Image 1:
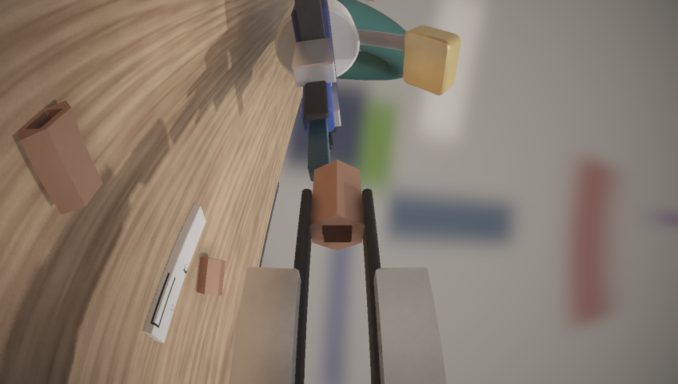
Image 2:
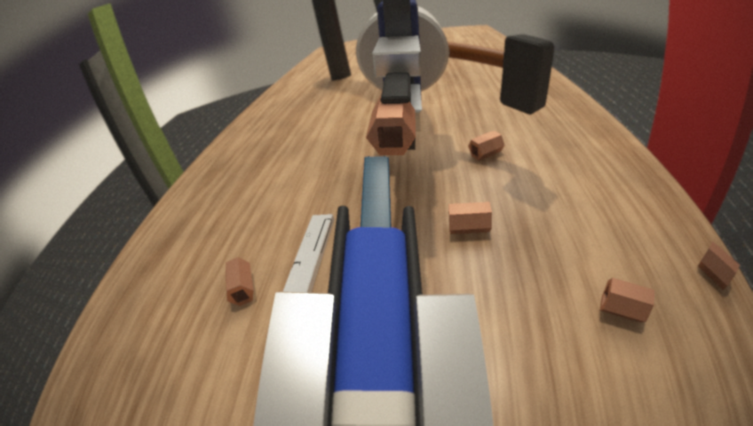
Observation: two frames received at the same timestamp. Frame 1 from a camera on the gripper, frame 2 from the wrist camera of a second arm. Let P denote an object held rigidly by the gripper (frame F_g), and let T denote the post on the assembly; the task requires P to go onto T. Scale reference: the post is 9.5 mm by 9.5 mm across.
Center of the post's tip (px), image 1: (319, 176)
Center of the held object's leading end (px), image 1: (337, 178)
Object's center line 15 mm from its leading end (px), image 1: (337, 206)
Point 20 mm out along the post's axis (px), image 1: (321, 213)
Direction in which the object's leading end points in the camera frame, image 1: [-0.01, -0.71, 0.70]
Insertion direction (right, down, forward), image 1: [-0.07, -0.76, 0.64]
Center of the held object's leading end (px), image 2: (390, 137)
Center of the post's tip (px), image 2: (376, 163)
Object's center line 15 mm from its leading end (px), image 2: (392, 121)
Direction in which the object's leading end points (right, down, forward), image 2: [-0.09, 0.68, -0.73]
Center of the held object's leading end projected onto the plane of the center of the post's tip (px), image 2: (391, 148)
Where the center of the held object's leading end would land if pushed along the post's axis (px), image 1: (335, 165)

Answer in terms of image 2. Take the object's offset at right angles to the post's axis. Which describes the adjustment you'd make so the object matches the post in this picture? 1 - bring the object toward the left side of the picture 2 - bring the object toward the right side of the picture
1

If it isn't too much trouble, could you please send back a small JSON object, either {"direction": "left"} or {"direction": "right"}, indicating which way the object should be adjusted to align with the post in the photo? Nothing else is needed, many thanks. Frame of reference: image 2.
{"direction": "left"}

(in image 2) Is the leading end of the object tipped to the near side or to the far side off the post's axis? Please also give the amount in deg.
Near side, 3 deg

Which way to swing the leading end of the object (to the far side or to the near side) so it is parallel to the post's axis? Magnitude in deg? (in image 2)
Far side, 3 deg

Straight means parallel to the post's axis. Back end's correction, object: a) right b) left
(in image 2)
b

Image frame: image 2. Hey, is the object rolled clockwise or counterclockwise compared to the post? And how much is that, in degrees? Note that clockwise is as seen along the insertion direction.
Clockwise, 6 deg

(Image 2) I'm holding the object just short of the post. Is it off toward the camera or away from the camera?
It's off toward the camera.

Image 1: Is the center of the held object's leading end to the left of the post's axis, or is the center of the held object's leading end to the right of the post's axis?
Right
